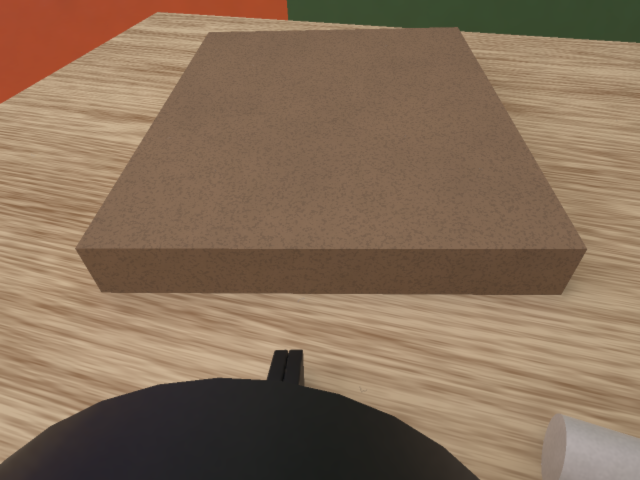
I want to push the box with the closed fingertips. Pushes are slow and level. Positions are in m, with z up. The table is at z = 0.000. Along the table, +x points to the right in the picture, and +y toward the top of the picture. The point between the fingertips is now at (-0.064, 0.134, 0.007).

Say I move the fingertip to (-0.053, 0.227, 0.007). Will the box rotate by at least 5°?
No.

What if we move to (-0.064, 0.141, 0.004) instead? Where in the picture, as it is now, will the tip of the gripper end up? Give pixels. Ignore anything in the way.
(291, 355)

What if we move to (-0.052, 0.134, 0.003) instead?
(334, 379)

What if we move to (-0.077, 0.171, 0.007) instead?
(255, 268)
